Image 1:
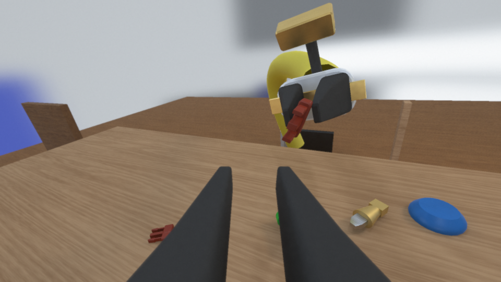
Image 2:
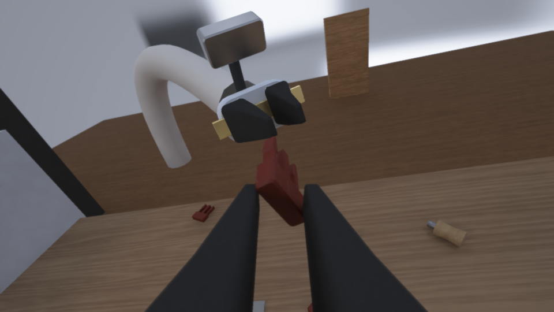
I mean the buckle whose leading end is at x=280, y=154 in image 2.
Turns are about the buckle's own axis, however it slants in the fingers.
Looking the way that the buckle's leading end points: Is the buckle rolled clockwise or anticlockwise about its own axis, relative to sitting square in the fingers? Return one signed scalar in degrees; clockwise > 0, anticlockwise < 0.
-31
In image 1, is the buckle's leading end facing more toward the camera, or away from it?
Toward
